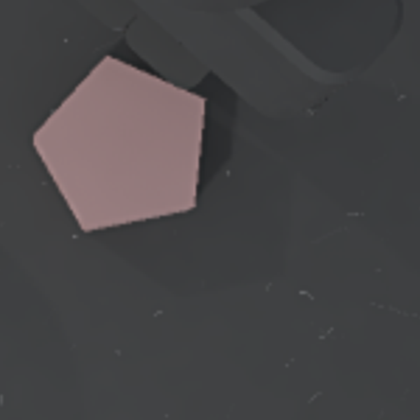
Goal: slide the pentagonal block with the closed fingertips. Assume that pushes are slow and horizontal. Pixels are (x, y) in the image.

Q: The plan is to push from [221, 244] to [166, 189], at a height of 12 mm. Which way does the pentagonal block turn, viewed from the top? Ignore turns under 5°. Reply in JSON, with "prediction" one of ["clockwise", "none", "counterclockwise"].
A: {"prediction": "none"}
